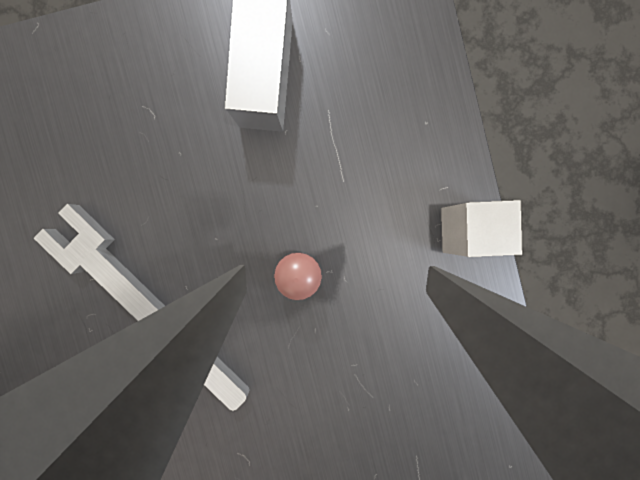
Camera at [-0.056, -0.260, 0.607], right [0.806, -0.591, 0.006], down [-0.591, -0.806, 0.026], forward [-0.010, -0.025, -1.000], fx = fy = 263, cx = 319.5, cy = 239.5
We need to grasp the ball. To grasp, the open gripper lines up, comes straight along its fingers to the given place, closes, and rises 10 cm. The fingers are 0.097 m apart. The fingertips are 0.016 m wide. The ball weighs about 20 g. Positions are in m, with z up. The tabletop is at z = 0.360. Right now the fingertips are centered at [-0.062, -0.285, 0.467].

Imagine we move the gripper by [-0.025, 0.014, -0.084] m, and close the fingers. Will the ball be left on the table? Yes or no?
No

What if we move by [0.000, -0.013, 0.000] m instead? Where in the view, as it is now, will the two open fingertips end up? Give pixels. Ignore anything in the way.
[260, 297] and [441, 297]

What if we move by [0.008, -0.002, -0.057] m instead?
[276, 260] and [405, 261]

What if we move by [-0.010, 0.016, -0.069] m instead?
[247, 253] and [369, 254]

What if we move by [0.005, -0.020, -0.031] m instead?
[283, 289] and [431, 289]
